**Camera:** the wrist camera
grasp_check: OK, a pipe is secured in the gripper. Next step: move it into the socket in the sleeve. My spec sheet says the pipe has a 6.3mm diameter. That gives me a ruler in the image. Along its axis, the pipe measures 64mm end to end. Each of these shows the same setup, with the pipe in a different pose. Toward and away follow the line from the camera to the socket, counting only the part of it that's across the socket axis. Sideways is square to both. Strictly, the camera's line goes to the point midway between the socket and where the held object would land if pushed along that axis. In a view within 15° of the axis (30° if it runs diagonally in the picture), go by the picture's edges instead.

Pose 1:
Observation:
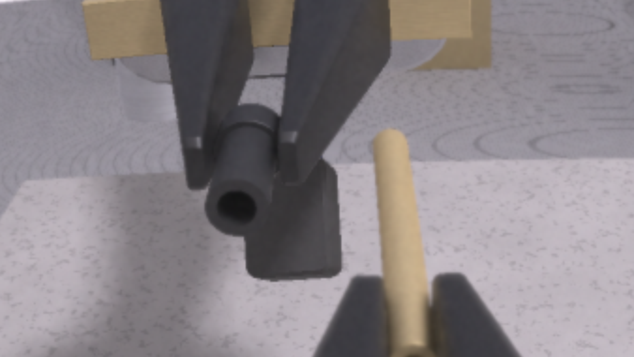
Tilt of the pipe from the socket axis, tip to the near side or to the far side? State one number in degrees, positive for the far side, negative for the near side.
-1.6
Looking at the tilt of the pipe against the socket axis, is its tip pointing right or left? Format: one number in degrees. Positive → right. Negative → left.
-0.9
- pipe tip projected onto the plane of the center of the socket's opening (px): (388, 129)

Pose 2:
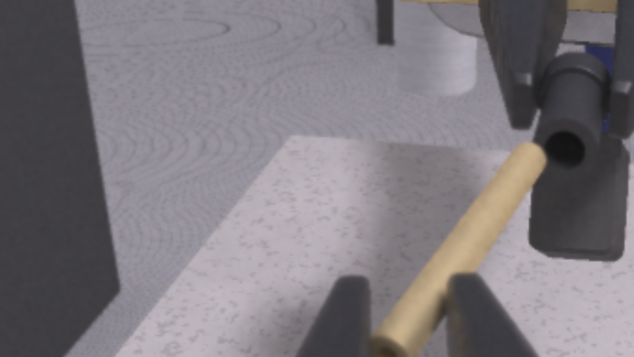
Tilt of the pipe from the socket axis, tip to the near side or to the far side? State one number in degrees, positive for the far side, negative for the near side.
-2.3
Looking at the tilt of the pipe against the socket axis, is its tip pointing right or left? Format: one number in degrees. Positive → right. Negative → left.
+9.1
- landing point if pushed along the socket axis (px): (534, 135)

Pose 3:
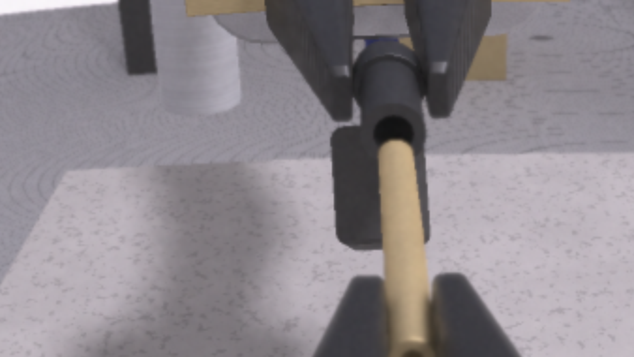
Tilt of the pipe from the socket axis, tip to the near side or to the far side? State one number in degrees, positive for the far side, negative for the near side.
0.0
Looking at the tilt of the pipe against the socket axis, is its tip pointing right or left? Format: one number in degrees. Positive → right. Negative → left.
0.0
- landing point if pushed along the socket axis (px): (393, 134)

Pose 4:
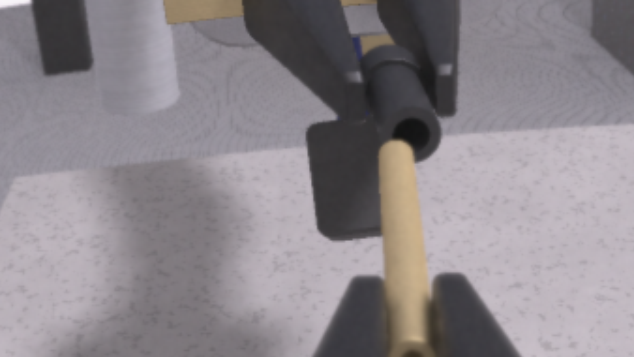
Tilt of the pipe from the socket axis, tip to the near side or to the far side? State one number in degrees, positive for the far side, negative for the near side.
+2.7
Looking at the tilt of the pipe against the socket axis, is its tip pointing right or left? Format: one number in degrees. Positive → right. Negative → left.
+5.0
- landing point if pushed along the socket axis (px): (380, 111)

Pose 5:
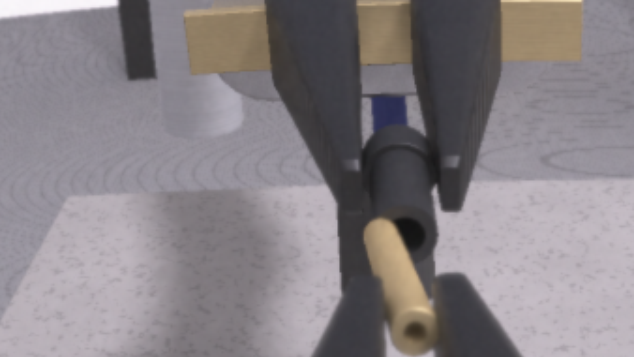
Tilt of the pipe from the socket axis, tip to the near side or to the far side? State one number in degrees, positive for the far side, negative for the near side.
+16.7
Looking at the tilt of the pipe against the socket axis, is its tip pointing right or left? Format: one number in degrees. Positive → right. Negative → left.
-3.9
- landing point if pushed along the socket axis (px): (380, 233)

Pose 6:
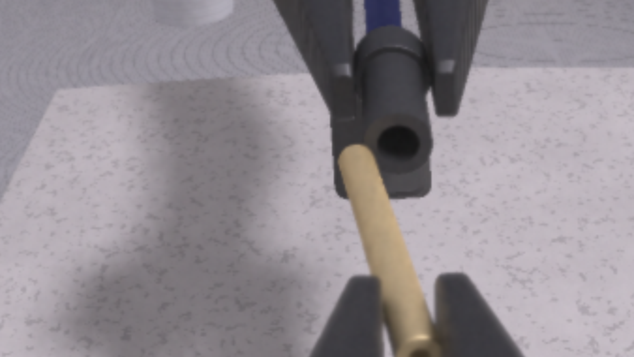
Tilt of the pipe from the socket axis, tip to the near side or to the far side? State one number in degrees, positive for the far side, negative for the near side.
+7.3
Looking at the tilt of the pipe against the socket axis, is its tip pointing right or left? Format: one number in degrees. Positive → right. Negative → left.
-7.4
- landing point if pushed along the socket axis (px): (355, 156)

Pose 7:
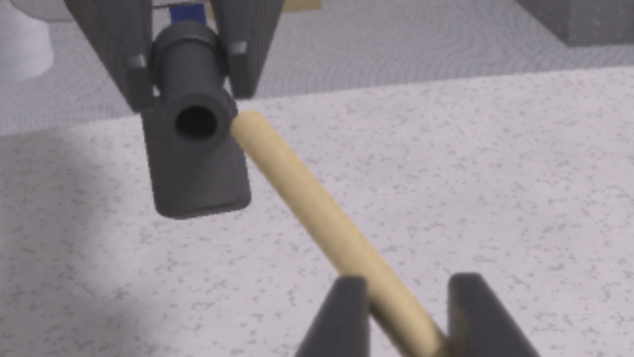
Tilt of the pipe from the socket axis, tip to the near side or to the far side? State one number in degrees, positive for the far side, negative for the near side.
-7.9
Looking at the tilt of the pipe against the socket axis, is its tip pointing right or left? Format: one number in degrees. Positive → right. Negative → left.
-16.1
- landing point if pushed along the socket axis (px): (242, 101)

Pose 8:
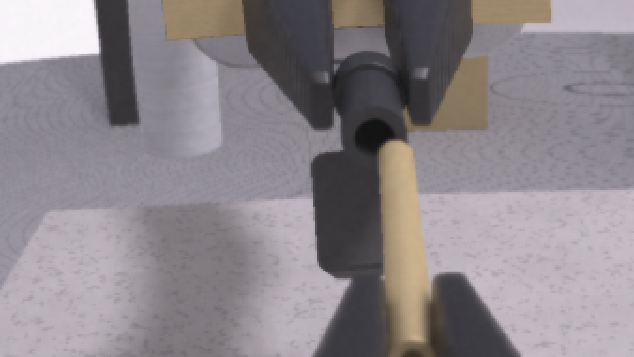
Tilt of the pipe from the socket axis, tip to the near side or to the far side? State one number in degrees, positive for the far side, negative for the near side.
-2.8
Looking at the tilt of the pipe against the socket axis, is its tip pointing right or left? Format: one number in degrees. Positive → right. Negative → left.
+1.6
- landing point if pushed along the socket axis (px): (393, 142)
